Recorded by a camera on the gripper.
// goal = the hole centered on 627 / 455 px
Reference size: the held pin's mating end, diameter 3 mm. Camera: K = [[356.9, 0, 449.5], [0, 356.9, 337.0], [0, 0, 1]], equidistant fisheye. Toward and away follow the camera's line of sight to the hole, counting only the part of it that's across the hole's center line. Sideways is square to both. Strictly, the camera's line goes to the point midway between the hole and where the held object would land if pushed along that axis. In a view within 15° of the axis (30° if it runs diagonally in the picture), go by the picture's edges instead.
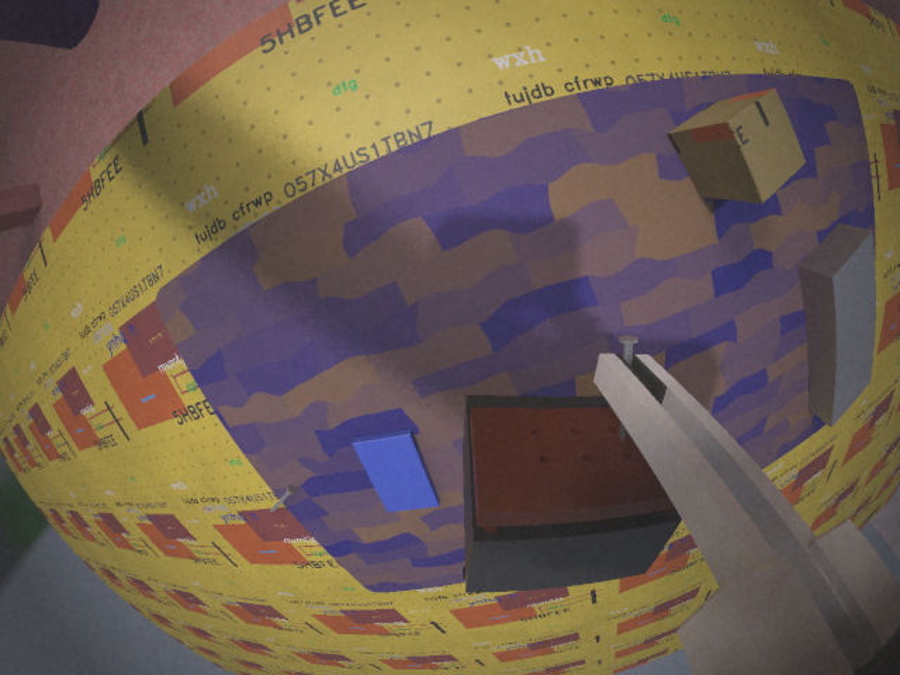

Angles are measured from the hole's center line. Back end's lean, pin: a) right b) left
b
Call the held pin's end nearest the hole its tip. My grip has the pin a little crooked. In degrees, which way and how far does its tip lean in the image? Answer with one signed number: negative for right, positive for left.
-12°
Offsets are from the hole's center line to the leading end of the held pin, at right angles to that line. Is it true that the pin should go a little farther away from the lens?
No
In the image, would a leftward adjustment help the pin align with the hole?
No
